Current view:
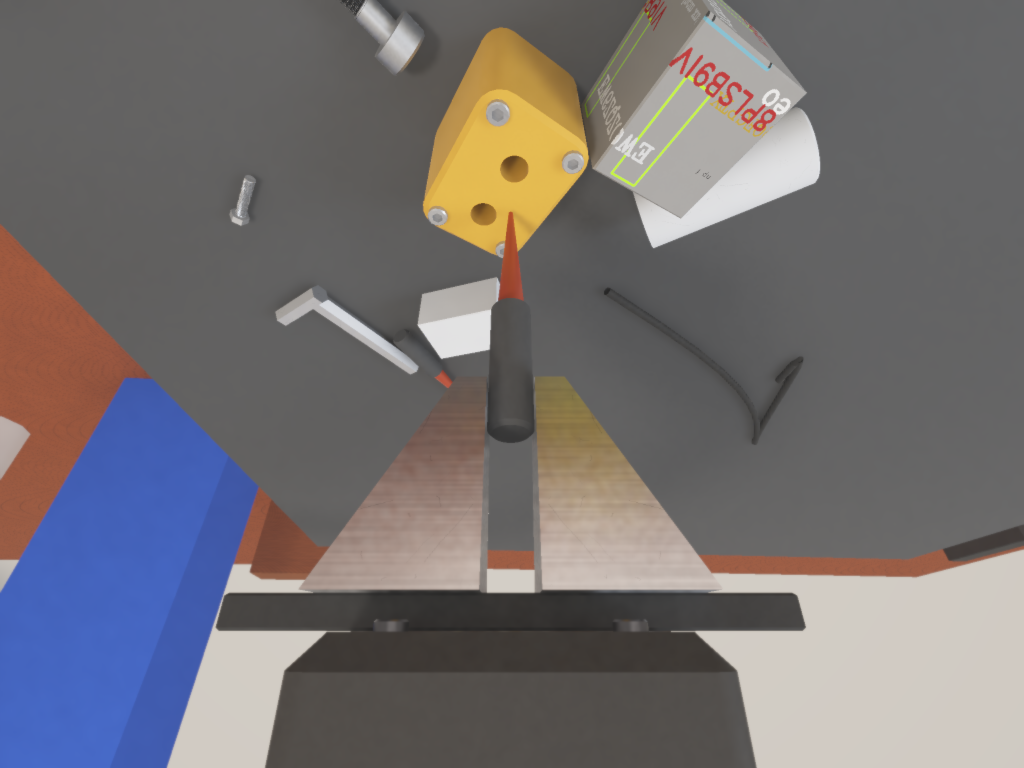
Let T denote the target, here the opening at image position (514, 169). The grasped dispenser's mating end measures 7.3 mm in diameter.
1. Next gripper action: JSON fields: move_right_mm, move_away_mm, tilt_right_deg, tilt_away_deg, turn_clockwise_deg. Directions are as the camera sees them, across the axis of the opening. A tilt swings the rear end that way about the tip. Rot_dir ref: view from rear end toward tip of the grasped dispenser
{"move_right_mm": 1.1, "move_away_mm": -13.8, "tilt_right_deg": 0, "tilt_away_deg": 0, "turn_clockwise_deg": 0}
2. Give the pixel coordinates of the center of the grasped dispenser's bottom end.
(510, 213)
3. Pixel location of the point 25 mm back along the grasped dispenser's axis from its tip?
(510, 268)
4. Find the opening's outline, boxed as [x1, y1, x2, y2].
[500, 155, 528, 182]
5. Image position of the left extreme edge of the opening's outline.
(500, 169)
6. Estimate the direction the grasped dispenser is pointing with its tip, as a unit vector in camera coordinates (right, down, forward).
[0.00, -0.82, 0.57]
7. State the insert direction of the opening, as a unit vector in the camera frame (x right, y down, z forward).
[0.00, -0.82, 0.57]
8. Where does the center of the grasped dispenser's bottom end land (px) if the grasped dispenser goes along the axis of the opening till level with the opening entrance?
(510, 210)
